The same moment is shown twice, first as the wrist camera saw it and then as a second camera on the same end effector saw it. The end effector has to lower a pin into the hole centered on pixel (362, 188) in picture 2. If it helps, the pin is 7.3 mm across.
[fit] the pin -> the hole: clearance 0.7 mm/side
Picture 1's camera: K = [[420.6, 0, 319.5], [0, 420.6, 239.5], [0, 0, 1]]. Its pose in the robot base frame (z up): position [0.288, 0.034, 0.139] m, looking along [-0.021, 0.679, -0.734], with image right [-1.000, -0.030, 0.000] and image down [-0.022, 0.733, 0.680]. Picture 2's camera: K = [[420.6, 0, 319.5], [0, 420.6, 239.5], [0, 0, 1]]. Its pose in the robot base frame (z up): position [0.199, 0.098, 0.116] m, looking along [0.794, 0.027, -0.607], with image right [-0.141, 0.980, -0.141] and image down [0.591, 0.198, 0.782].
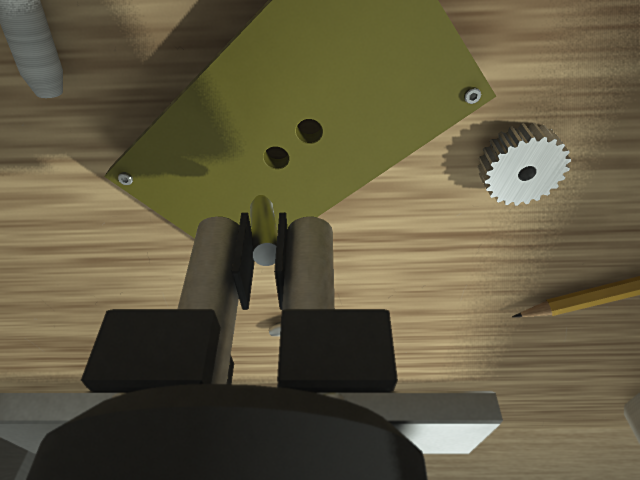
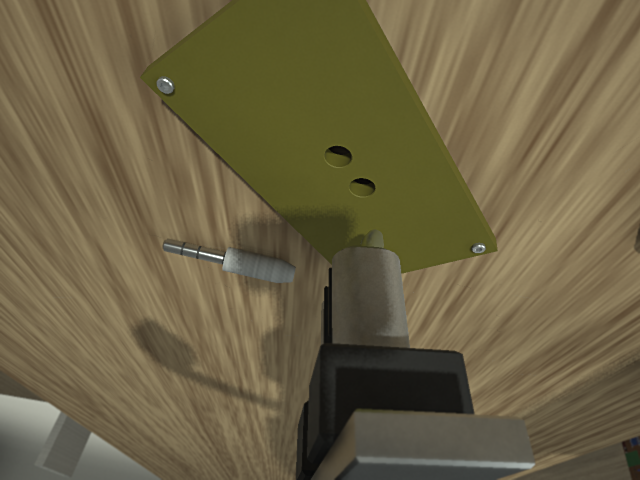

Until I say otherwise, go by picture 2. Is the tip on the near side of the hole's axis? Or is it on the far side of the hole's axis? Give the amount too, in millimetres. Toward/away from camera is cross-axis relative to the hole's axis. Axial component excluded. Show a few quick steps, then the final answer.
Picture 2: tip at (375, 235), hole at (362, 188)
Picture 1: tip at (261, 201), hole at (276, 158)
Let g be the gap along the axis, d the offset away from picture 2's camera, and s the offset to the right in picture 2
s ≈ 5.9 mm
In picture 2 it looks 14.8 mm out along the axis: 0.71 g + 0.71 d - 0.02 s = 14.8
In picture 1 it looks -2.9 mm across the axis (right is positive): -0.95 d + 0.33 s = -2.9
Solving: g = 15.9 mm, d = 5.1 mm
So: 5.1 mm to the far side
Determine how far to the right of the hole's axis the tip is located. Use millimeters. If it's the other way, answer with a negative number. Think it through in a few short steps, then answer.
Tip at (375, 235), hole at (362, 188)
Gap along the axis ≈ 16.1 mm
Pushed straight in, it lands at (378, 199)
Its miss has a component of 17.3 px right
Scale that way ≈ 2.91 px/mm
Offset = 17.3 / 2.91 = 5.9 mm
So: +5.9
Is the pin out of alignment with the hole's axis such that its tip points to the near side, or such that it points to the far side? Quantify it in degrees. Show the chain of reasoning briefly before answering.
If it were straight, the pin would be seen about 51° from end-on
It's seen about 41° from end-on
Its rear end leans 51 - 41 = 10° to the near side, so its tip points to the far side
So: 10° to the far side
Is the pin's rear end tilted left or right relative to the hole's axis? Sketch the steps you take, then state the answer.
Tip at (375, 235)
10 mm back along its center line: (368, 255)
If it were straight, that would be at (373, 260)
The difference has a component of 5.6 px left
At about 3.24 px/mm, that's 5.6 / 3.24 = 1.7 mm
Its rear end leans asin(1.7 / 10) = 10° that way, so its tip points right
So: left
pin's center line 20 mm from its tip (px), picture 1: (264, 231)
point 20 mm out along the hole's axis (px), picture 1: (271, 192)
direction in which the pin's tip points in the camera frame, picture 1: [-0.16, -0.51, 0.84]
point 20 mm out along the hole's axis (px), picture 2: (357, 233)
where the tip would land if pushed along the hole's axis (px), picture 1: (265, 174)
